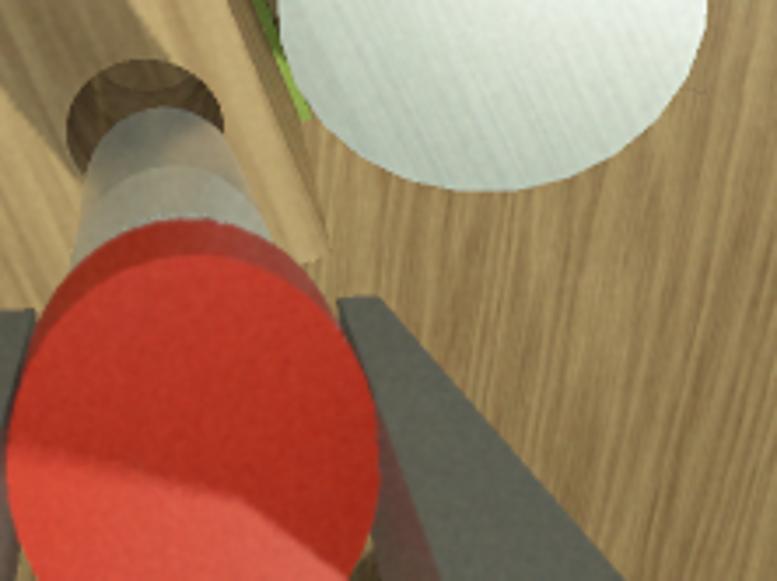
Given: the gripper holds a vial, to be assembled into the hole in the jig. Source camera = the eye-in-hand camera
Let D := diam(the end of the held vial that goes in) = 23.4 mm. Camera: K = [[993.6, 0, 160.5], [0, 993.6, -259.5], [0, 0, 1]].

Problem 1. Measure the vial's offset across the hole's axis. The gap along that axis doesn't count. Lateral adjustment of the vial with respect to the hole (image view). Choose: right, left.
Left
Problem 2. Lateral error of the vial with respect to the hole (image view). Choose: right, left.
Right
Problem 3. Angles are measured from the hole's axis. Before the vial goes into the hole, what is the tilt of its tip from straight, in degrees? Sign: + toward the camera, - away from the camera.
-21°
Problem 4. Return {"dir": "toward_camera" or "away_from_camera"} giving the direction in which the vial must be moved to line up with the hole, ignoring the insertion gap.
{"dir": "toward_camera"}
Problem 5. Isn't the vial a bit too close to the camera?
No
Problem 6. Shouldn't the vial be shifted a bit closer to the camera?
Yes
